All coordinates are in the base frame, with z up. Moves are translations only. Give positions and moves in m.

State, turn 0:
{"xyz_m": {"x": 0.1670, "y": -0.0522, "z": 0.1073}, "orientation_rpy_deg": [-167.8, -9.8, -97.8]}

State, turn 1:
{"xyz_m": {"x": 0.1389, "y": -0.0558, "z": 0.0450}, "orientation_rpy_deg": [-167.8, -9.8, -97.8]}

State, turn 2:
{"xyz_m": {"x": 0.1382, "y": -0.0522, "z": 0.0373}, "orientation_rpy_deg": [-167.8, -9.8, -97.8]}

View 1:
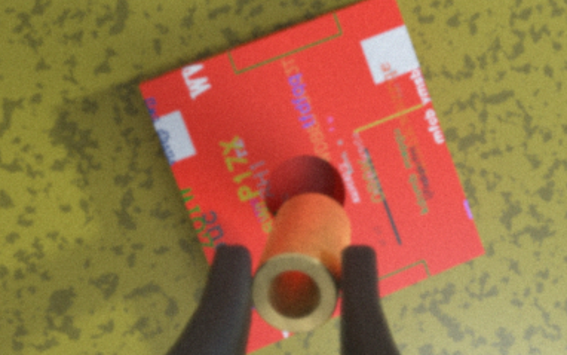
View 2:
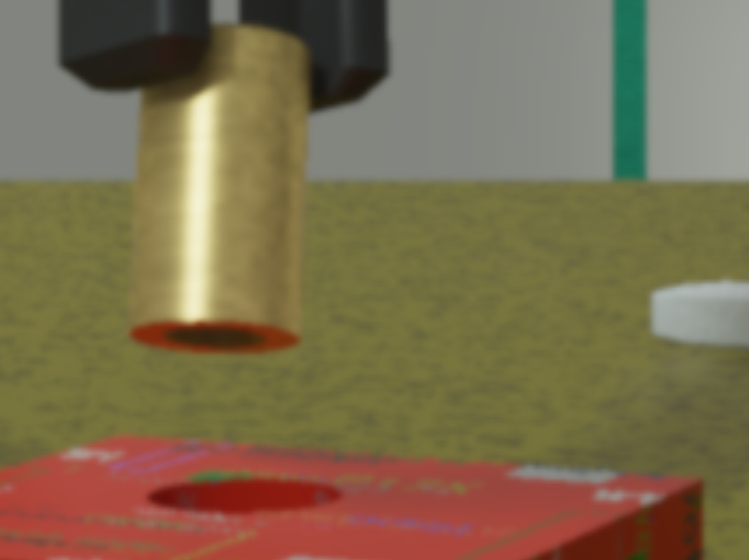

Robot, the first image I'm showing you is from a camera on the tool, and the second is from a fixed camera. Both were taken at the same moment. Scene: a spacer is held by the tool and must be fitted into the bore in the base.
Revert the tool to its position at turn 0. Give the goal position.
{"x": 0.1670, "y": -0.0522, "z": 0.1073}
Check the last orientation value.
[-167.8, -9.8, -97.8]
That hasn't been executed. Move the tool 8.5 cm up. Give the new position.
{"x": 0.1382, "y": -0.0522, "z": 0.1223}
